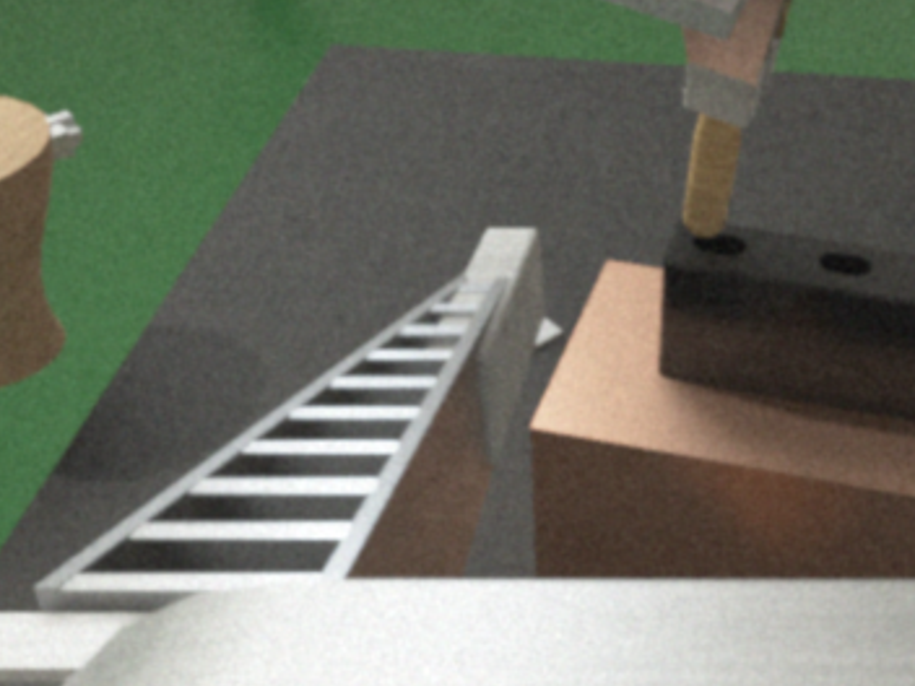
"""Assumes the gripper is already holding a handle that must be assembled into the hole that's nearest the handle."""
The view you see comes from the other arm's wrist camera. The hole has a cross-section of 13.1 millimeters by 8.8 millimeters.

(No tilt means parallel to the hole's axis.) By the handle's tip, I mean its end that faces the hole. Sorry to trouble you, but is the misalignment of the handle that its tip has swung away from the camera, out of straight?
Yes
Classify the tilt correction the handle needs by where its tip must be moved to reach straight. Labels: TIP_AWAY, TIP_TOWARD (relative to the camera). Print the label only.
TIP_TOWARD
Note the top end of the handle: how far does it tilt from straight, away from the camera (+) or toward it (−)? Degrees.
-22°
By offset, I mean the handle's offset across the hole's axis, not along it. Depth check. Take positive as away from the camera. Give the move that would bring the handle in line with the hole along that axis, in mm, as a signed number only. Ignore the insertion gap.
-4
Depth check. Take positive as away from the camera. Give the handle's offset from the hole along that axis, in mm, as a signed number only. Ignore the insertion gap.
+4
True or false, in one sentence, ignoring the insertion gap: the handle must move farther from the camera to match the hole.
False, it must not move farther from the camera.
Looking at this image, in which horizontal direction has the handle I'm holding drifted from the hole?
To the left.
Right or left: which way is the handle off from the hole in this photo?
It's off to the left.
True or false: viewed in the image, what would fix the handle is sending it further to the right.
True
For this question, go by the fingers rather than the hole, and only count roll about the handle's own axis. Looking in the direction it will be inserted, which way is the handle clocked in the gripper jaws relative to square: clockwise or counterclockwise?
Counterclockwise
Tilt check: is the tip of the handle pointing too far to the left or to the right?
left
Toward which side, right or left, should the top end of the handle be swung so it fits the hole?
left
